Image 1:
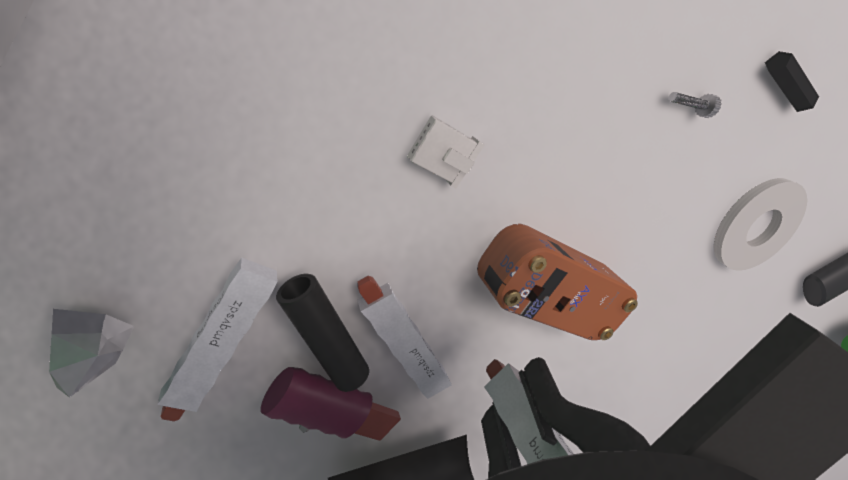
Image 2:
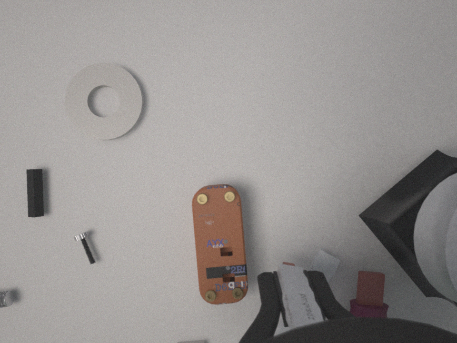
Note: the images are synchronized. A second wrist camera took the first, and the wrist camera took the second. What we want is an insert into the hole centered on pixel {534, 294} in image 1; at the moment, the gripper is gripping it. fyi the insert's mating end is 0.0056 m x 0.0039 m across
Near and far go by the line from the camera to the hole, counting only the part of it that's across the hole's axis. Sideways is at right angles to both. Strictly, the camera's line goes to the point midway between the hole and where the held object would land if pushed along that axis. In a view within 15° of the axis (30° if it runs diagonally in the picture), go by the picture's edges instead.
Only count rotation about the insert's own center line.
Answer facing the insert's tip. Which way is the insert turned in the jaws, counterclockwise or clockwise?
counterclockwise
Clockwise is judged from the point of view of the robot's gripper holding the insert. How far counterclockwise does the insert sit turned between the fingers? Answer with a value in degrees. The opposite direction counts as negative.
-10
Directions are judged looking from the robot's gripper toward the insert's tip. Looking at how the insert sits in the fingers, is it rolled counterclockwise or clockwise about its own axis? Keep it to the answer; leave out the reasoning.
clockwise
